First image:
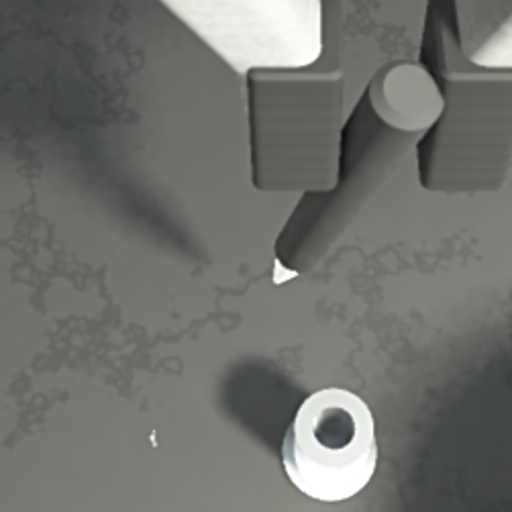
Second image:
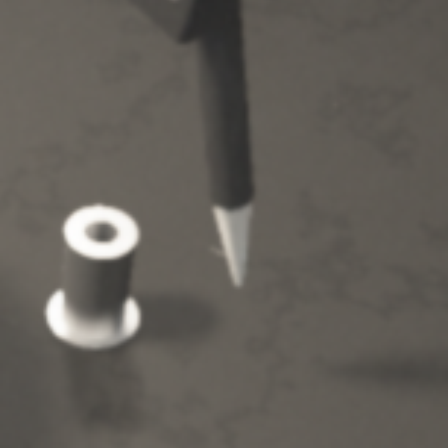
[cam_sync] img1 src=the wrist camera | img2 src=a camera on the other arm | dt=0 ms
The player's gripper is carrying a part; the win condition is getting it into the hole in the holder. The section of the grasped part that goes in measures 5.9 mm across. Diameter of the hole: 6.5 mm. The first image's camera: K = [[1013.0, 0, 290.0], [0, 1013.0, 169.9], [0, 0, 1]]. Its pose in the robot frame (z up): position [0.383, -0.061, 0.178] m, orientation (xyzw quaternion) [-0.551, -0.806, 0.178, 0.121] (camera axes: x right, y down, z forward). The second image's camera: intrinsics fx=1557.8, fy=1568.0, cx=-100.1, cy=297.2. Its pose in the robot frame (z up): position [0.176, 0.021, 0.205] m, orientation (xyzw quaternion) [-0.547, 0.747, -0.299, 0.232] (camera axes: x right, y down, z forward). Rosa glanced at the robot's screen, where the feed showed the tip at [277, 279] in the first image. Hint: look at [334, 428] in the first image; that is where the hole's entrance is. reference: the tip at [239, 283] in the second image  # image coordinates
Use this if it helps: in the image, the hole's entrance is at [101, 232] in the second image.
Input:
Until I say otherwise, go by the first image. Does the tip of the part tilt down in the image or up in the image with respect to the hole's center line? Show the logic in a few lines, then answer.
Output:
Tip at [277, 279]
50 mm back along its center line: [342, 186]
If it were straight, that would be at [272, 141]
The difference has a component of 41.8 px down in the image
At about 7.8 px/mm, that's 41.8 / 7.8 = 5.4 mm
Its upper end leans asin(5.4 / 50) = 6° that way, so its tip points up in the image
Final answer: up
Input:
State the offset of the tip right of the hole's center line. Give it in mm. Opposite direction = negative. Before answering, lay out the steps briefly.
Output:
Tip at [277, 279], hole at [334, 428]
Gap along the axis ≈ 0.3 mm
Pushed straight in, it lands at [277, 280]
Its miss has a component of 56.1 px left
Scale that way ≈ 6.38 px/mm
Offset = 56.1 / 6.38 = 8.8 mm
Final answer: -8.8
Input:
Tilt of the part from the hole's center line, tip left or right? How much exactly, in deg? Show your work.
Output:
Tip at [277, 279]
50 mm back along its center line: [342, 186]
If it were straight, that would be at [272, 141]
The difference has a component of 70.0 px right
At about 8.62 px/mm, that's 70.0 / 8.62 = 8.1 mm
Its upper end leans asin(8.1 / 50) = 9° that way, so its tip points left
Final answer: 9° left
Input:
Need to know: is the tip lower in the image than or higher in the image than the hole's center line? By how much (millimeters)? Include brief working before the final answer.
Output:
Tip at [277, 279], hole at [334, 428]
Gap along the axis ≈ 0.3 mm
Pushed straight in, it lands at [277, 280]
Its miss has a component of 147.7 px up in the image
Scale that way ≈ 6.27 px/mm
Offset = 147.7 / 6.27 = 23.6 mm
Final answer: 23.6 mm higher
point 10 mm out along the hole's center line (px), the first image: [336, 414]
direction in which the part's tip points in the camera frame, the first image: [-0.16, 0.32, 0.94]
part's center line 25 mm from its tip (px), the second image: [229, 172]
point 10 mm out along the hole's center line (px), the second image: [105, 187]
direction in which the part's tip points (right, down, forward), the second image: [0.21, 0.67, 0.71]
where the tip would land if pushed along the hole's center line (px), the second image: [239, 284]
